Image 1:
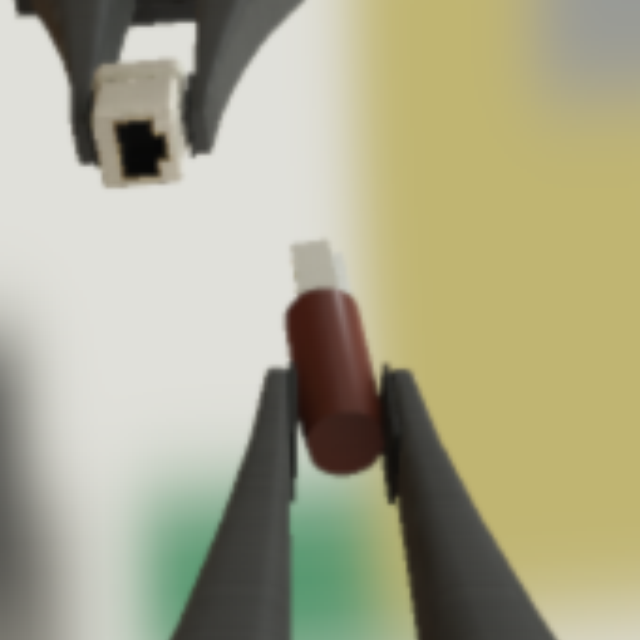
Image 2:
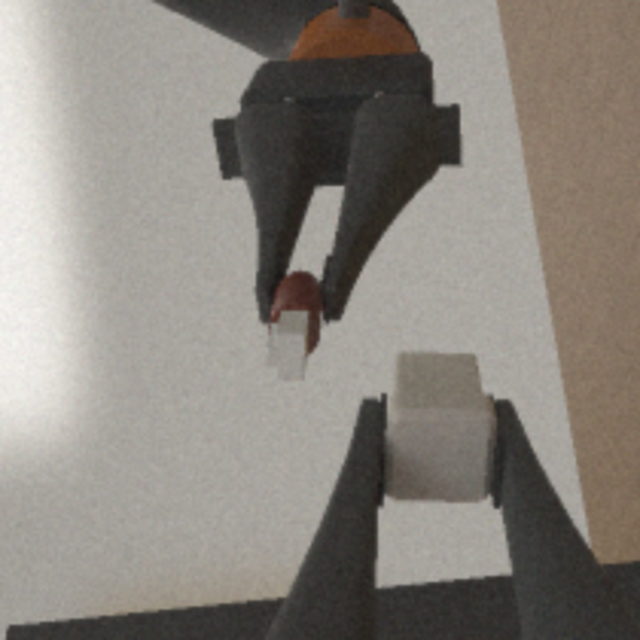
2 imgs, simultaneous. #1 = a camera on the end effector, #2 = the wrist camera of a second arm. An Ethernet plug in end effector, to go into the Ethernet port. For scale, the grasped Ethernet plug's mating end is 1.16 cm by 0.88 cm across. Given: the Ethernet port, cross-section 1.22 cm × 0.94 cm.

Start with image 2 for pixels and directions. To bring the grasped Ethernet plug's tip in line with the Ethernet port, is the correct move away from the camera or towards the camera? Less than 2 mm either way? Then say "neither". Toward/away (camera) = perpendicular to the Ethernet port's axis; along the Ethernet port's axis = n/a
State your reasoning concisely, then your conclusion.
Image 2: tip at (290, 357), Ethernet port at (434, 388)
Image 1: tip at (312, 267), Ethernet port at (137, 149)
Let g be the gap along the axis, d the offset away from image 2's camera, and s the offset to the right in image 2
s ≈ -30.5 mm
In image 2 it looks 9.6 mm out along the axis: 0.52 g - 0.84 d - 0.14 s = 9.6
In image 1 it looks 15.4 mm out along the axis: 0.43 g + 0.85 d + 0.29 s = 15.4
Solving: g = 31.0 mm, d = 12.8 mm
=> towards
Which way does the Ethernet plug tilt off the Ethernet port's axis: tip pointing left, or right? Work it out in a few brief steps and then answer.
Tip at (290, 357)
30 mm back along its center line: (297, 310)
If it were straight, that would be at (302, 301)
The difference has a component of 3.8 px left
At about 3.88 px/mm, that's 3.8 / 3.88 = 1.0 mm
Its tail end leans asin(1.0 / 30) = 2° that way, so its tip points right
=> right
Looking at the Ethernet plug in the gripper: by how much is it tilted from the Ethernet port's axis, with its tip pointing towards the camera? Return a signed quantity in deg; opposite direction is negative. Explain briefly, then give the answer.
Tip at (290, 357)
30 mm back along its center line: (297, 310)
If it were straight, that would be at (302, 301)
The difference has a component of 8.9 px away from the camera
At about 3.46 px/mm, that's 8.9 / 3.46 = 2.6 mm
Its tail end leans asin(2.6 / 30) = 5° that way, so its tip points towards the camera
=> 5
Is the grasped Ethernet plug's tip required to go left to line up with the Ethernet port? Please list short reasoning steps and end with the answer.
Tip at (290, 357), Ethernet port at (434, 388)
Gap along the axis ≈ 31.2 mm
Pushed straight in, it lands at (274, 434)
Its miss has a component of 155.8 px left
Scale that way ≈ 5.11 px/mm
Offset = 155.8 / 5.11 = 30.5 mm
=> no
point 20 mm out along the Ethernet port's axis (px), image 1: (129, 197)
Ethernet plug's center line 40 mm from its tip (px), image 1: (342, 427)
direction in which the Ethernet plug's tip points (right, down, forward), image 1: [-0.10, -0.55, 0.83]
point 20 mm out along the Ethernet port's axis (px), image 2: (430, 340)
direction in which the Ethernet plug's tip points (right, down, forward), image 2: [0.08, 0.33, -0.94]
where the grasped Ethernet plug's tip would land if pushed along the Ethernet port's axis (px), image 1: (301, 186)
